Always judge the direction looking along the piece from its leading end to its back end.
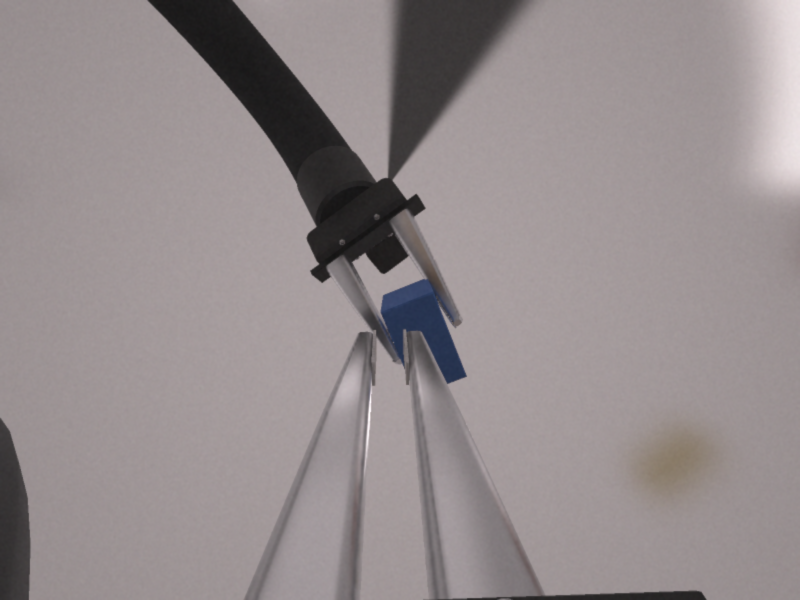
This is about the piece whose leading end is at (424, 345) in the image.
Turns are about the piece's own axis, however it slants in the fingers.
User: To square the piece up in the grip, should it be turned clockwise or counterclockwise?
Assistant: Counterclockwise
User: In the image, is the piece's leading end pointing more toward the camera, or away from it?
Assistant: Toward
